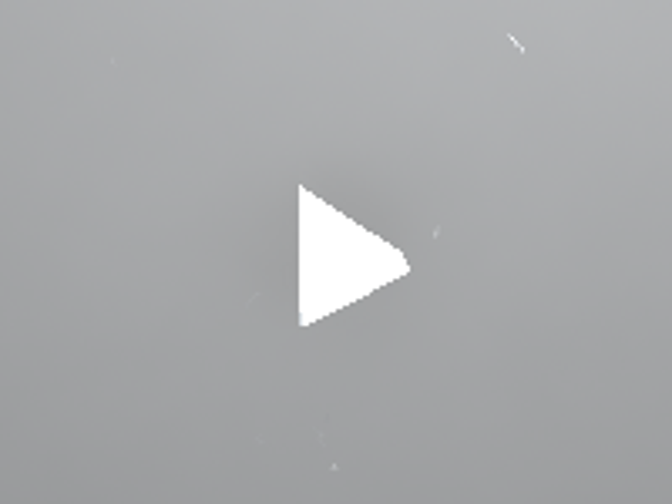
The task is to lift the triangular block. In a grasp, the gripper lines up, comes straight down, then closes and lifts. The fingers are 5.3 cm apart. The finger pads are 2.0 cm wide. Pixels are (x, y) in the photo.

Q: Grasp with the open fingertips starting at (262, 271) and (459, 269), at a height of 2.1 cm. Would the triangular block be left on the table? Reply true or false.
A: true
